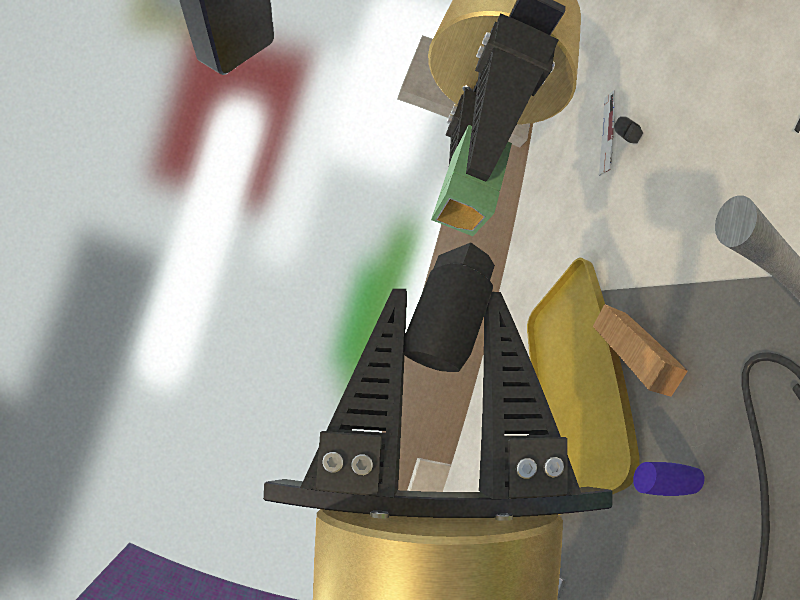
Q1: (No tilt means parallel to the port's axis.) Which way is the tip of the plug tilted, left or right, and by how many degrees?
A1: Right, 3 degrees
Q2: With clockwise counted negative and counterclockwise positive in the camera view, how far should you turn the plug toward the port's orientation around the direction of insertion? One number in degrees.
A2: +18°
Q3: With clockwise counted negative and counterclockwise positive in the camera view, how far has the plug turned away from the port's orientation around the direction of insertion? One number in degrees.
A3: -18°
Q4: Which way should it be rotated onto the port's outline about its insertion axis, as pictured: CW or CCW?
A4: CCW
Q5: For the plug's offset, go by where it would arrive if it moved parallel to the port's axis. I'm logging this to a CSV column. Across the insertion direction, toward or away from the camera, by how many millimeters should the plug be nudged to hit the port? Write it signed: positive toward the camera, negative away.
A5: -4.5
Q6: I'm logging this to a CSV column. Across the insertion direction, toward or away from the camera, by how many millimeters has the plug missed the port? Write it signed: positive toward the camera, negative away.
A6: 4.5
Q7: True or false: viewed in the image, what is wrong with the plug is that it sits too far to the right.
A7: True
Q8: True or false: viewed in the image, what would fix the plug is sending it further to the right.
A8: False
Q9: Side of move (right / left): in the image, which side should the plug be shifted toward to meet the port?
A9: Left
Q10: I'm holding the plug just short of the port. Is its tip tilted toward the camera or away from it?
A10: Away from the camera.
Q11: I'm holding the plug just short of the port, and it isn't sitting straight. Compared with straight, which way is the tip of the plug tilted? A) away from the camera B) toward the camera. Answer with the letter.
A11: A
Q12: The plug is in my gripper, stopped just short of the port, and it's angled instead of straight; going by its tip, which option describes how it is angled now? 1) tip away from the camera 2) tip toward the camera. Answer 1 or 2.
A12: 1
